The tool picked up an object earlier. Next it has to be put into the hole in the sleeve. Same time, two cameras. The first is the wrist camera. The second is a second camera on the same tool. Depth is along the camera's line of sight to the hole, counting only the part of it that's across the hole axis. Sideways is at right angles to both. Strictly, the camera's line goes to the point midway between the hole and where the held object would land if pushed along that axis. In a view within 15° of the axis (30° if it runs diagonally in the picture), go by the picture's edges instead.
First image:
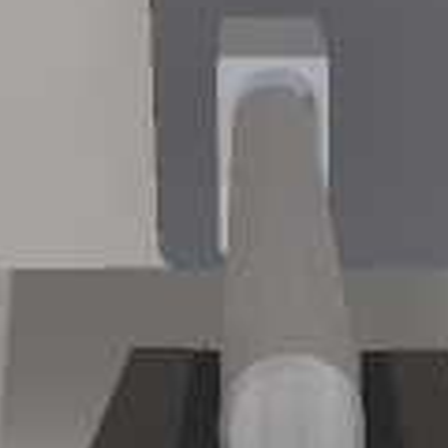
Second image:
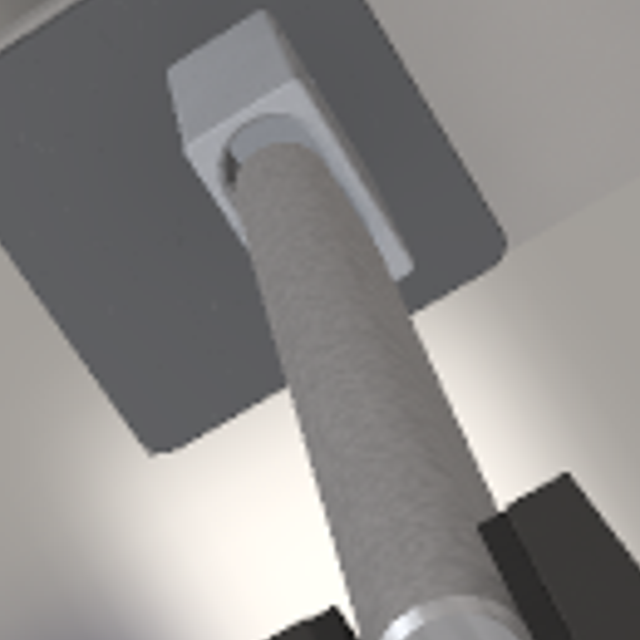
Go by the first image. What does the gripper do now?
It's lined up and straight, so guide it straight in.
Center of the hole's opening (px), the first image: [272, 158]
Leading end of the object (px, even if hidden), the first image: [272, 170]
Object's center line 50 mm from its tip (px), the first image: [279, 282]
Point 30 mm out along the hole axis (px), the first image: [276, 215]
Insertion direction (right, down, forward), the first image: [0.01, -0.44, 0.90]
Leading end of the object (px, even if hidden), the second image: [309, 230]
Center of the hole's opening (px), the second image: [301, 210]
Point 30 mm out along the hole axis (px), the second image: [336, 302]
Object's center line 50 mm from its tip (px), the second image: [376, 408]
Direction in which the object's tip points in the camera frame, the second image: [0.03, -0.41, 0.91]
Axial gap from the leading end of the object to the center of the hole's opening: 7.1 mm
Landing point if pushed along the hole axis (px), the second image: [302, 210]
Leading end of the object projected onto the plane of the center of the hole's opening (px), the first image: [272, 158]
